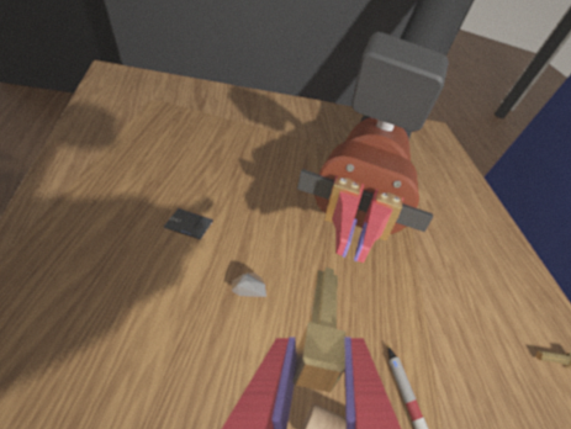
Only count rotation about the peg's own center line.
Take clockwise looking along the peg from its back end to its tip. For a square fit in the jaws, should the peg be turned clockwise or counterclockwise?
Counterclockwise
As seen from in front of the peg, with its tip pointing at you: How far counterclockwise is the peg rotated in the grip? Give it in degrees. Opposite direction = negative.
19
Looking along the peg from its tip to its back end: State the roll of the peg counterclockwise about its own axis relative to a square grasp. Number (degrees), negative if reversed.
19
